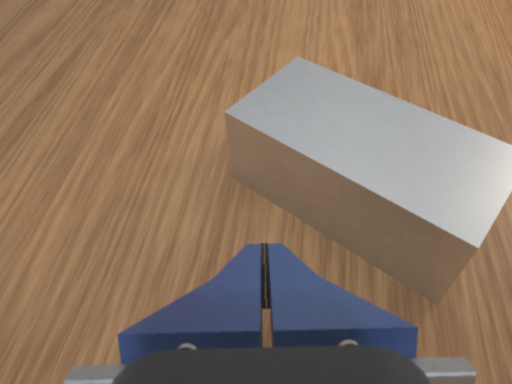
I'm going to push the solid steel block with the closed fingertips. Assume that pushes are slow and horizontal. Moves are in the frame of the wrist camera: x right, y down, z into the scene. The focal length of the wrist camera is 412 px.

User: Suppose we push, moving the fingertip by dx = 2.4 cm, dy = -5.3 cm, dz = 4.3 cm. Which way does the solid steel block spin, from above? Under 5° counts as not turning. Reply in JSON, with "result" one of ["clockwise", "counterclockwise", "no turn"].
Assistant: {"result": "clockwise"}

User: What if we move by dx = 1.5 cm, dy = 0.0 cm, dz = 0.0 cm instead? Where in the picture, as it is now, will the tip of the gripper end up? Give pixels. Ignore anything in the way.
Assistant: (301, 262)

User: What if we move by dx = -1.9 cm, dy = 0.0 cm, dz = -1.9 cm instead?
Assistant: (213, 271)

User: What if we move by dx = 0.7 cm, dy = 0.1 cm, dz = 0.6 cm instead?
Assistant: (281, 261)

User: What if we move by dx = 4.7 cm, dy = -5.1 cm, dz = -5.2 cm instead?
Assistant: (436, 112)
